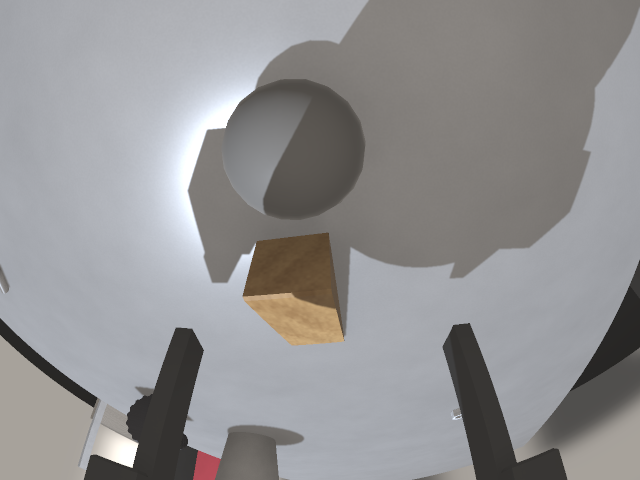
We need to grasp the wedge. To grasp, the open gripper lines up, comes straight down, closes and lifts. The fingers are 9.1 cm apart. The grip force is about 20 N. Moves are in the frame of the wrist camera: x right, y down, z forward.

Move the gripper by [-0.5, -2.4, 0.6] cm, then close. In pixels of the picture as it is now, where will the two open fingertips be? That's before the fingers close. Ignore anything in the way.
[189, 272] and [432, 269]

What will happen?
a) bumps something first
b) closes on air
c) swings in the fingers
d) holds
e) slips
d

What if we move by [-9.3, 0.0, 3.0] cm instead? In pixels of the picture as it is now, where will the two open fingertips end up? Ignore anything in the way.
[79, 303] and [218, 316]
